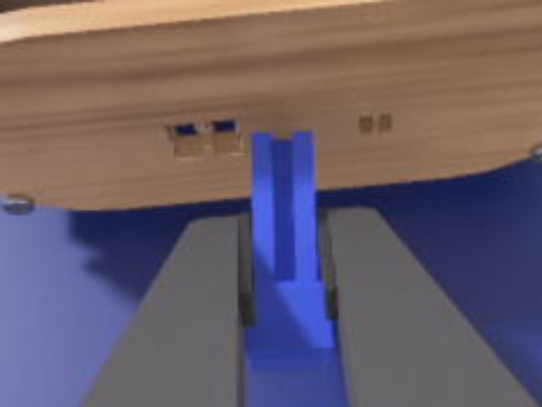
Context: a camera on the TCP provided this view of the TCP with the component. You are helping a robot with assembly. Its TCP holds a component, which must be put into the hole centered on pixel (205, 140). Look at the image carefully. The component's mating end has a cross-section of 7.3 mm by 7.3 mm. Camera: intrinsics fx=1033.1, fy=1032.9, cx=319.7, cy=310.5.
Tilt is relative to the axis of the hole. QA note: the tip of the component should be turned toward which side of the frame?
Left

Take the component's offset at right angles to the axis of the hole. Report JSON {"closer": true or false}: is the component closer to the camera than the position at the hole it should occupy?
{"closer": true}

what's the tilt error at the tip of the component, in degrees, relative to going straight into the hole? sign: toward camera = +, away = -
+8.0°

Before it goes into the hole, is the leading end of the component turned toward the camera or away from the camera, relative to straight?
toward

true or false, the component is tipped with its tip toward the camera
true

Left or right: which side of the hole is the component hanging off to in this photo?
right
